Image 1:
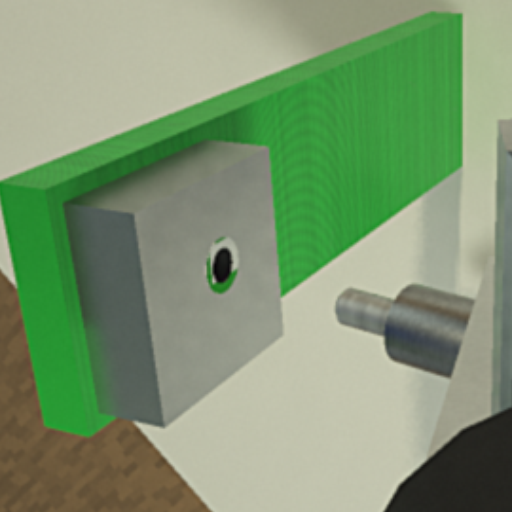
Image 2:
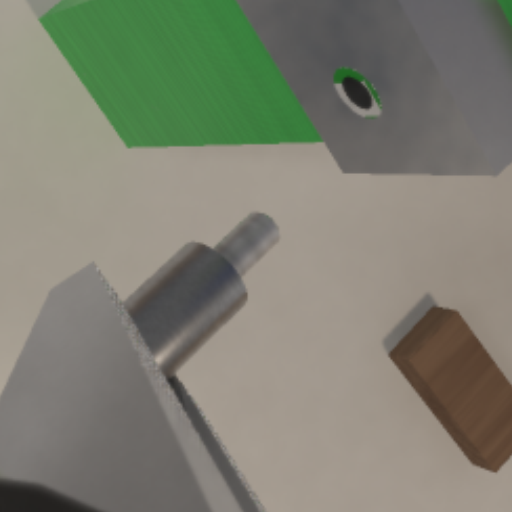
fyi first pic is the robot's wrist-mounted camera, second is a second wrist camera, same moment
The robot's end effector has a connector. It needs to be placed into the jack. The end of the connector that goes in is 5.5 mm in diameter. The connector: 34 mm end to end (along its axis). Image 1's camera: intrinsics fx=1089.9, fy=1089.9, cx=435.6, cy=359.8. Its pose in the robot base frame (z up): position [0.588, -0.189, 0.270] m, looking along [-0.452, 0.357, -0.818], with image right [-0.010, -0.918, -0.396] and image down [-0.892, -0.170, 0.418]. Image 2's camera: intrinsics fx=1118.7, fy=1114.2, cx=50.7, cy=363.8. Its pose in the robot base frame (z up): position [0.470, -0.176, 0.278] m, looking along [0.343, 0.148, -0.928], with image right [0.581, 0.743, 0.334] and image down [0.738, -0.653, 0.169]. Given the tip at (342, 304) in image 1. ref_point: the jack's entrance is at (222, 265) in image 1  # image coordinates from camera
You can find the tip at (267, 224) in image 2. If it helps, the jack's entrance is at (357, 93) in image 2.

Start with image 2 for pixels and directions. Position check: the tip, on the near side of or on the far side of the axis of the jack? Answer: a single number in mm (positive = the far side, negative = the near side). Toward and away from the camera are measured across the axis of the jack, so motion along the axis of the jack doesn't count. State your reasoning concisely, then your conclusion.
Image 2: tip at (267, 224), jack at (357, 93)
Image 1: tip at (342, 304), jack at (222, 265)
Let g be the gap along the axis, d the offset away from image 2's camera, and s the offset downward in image 2
s ≈ 5.5 mm
In image 2 it looks 19.6 mm out along the axis: 0.88 g + 0.48 d - 0.01 s = 19.6
In image 1 it looks 2.8 mm across the axis (down is positive): -0.73 d - 0.68 s = 2.8
Solving: g = 27.2 mm, d = -9.0 mm
So: -9.0
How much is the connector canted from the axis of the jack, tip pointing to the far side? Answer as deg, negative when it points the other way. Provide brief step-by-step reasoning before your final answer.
If it were straight, the connector would be seen about 69° from end-on
It's seen about 60° from end-on
Its tail end leans 69 - 60 = 9° to the near side, so its tip points to the far side
So: 9
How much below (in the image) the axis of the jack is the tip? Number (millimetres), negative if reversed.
5.5
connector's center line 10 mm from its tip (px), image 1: (401, 321)
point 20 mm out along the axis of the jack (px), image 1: (332, 283)
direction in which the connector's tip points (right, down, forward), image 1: [-0.85, -0.25, 0.46]
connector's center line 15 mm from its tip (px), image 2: (194, 294)
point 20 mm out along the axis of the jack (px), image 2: (260, 178)
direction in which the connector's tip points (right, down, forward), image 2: [0.70, -0.65, 0.30]
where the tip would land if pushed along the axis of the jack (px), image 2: (408, 99)
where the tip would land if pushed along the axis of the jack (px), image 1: (183, 277)
